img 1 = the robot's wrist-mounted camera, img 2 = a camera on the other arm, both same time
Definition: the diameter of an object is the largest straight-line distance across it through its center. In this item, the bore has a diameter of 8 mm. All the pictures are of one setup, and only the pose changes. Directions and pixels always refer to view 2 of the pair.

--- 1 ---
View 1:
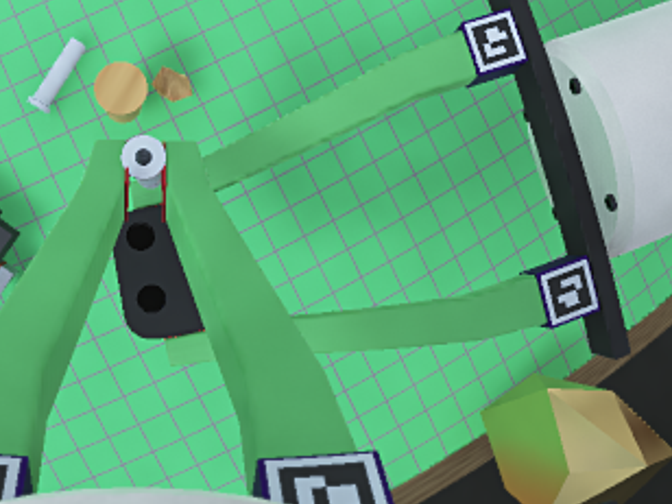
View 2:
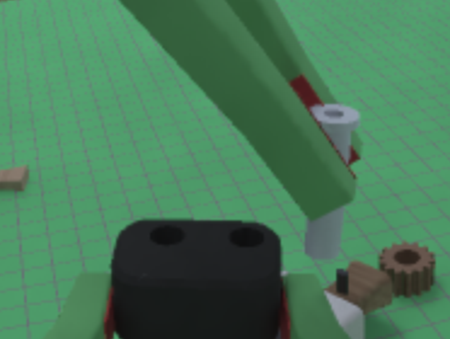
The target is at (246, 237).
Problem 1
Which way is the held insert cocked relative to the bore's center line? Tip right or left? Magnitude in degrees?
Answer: left, 1°

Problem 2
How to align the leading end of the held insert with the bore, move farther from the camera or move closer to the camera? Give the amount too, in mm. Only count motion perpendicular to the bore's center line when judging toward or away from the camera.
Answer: farther, 4.5 mm

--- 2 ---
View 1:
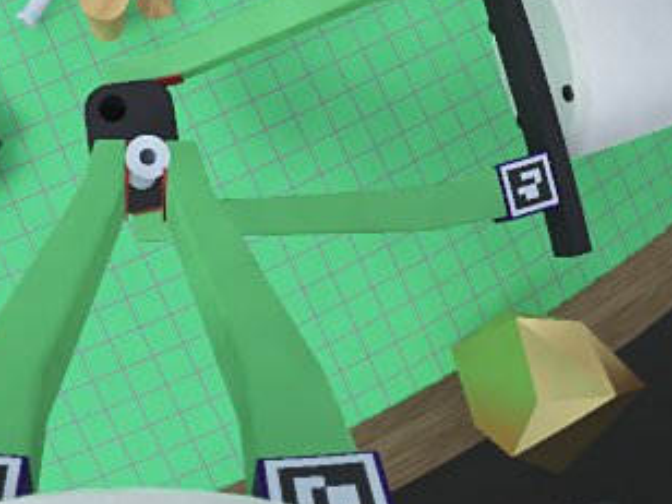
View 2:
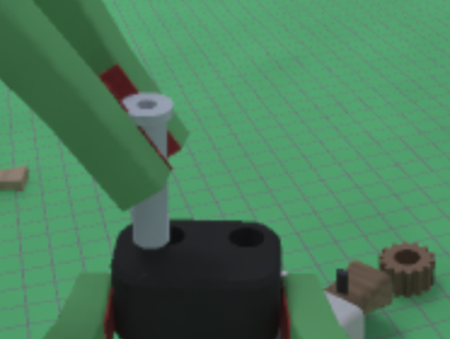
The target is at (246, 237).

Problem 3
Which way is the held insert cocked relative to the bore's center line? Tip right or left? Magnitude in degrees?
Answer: 0°

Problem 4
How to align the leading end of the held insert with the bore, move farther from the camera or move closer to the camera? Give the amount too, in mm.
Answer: farther, 4.7 mm

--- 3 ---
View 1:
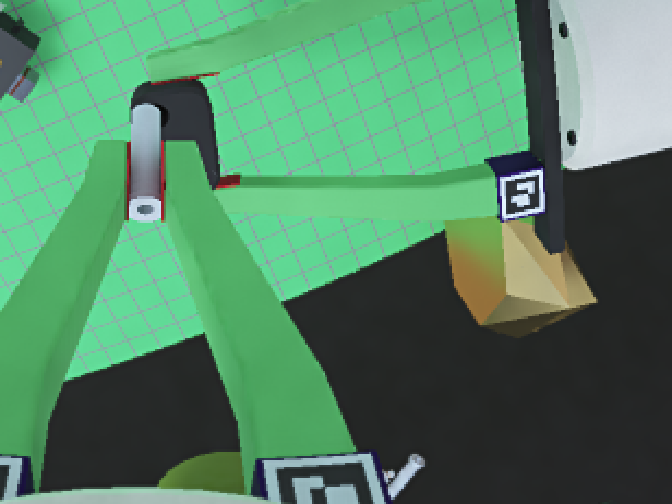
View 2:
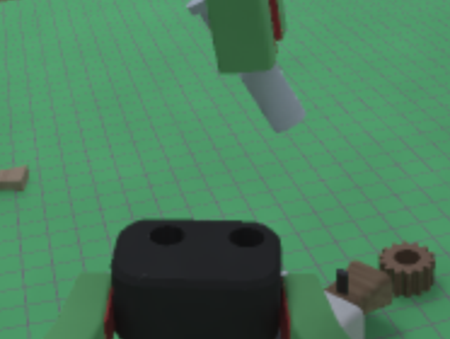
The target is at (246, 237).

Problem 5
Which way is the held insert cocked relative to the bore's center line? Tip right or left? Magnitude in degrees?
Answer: right, 33°

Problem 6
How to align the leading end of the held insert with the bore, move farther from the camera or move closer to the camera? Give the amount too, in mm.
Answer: closer, 2.2 mm

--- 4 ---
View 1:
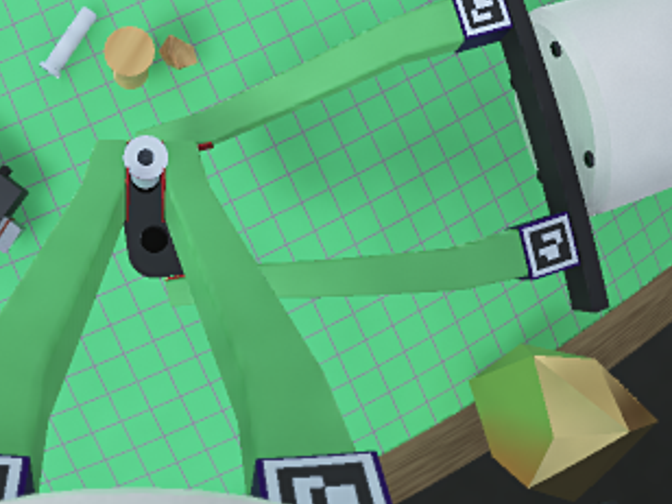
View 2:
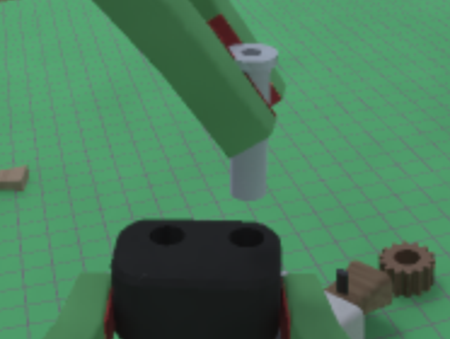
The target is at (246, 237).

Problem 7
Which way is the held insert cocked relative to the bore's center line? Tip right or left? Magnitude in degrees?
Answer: 0°

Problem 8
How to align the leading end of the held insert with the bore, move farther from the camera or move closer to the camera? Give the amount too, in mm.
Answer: 0.0 mm

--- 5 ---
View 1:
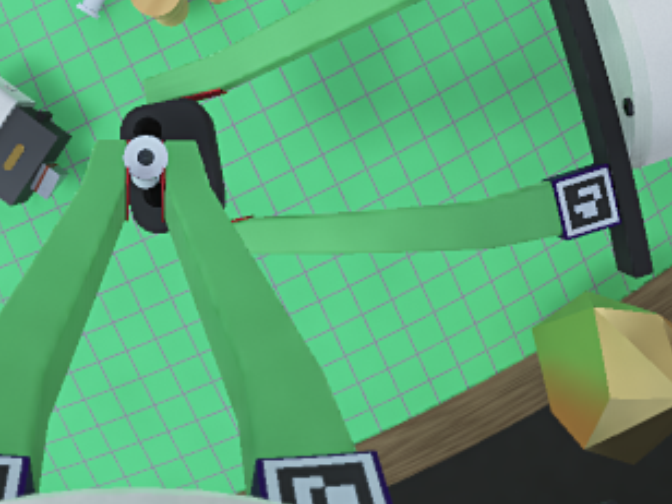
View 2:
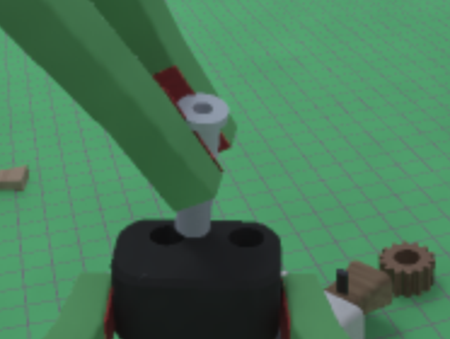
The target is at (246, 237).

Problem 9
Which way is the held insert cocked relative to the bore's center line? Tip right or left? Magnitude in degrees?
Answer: left, 4°

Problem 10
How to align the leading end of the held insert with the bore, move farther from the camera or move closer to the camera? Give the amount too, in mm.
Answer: closer, 2.5 mm

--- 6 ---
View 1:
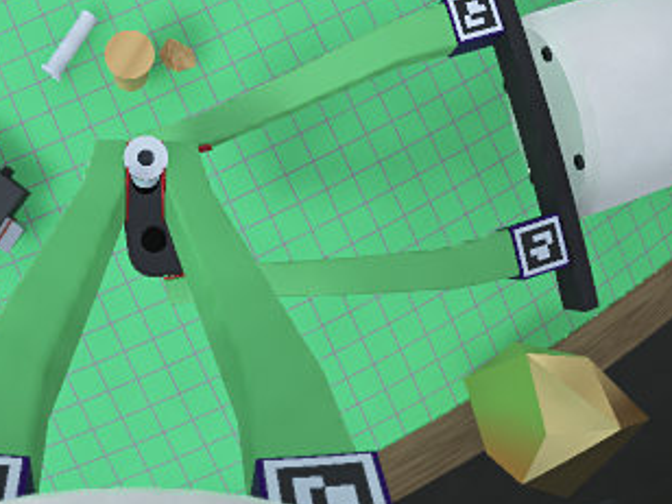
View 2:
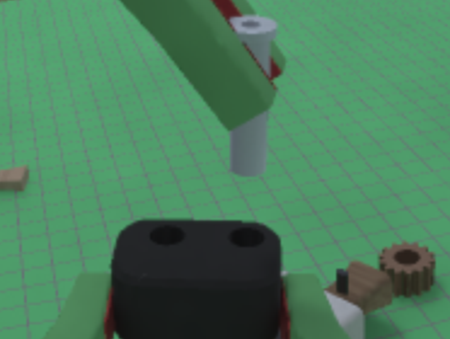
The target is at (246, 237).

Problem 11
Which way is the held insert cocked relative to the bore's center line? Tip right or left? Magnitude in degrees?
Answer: 0°

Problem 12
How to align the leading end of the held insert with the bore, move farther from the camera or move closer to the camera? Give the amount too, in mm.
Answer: 0.0 mm
